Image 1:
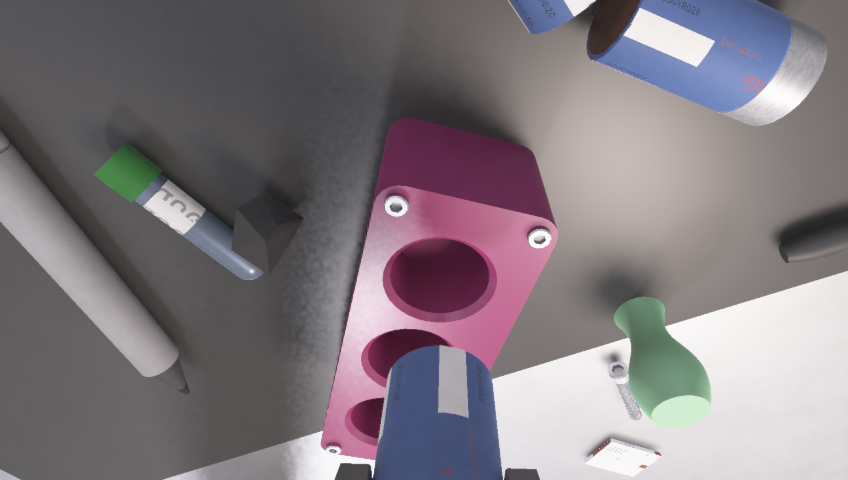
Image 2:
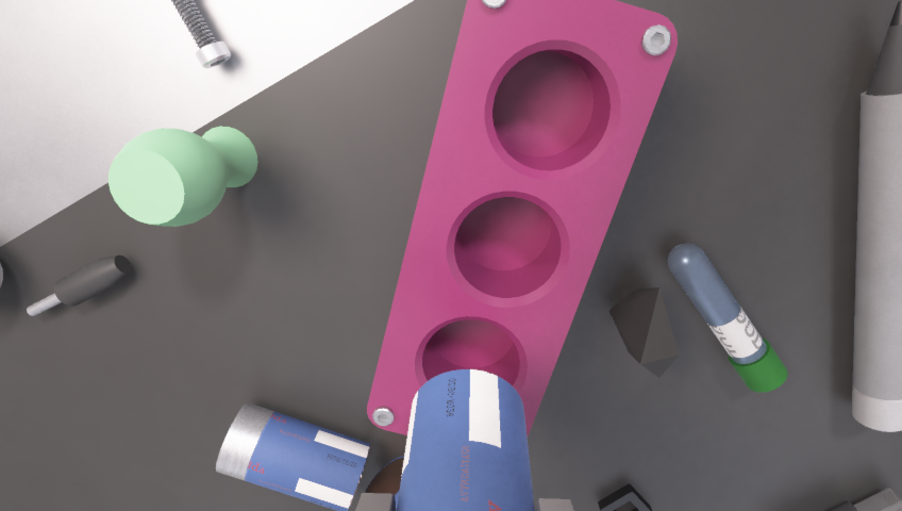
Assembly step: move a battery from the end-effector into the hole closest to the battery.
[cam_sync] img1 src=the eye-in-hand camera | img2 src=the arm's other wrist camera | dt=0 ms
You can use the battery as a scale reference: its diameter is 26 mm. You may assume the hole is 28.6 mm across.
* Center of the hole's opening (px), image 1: (439, 282)
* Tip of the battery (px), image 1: (439, 385)
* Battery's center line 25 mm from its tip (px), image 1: (437, 474)
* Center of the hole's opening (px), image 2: (470, 367)
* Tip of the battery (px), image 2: (467, 411)
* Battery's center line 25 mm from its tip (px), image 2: (465, 507)
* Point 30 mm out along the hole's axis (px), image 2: (468, 434)
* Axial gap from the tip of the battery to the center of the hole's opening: 3.04 cm
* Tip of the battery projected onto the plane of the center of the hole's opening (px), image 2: (470, 347)
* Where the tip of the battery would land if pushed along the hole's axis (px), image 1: (440, 299)
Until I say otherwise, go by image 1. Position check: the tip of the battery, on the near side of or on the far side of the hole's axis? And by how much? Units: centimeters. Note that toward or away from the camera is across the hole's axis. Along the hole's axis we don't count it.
Far side, 0.66 cm
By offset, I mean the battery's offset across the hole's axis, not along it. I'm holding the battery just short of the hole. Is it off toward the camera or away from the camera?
It's off away from the camera.
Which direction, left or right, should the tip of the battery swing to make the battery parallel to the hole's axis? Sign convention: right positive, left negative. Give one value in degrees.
-1
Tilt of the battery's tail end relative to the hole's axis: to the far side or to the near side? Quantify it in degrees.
Near side, 9 degrees
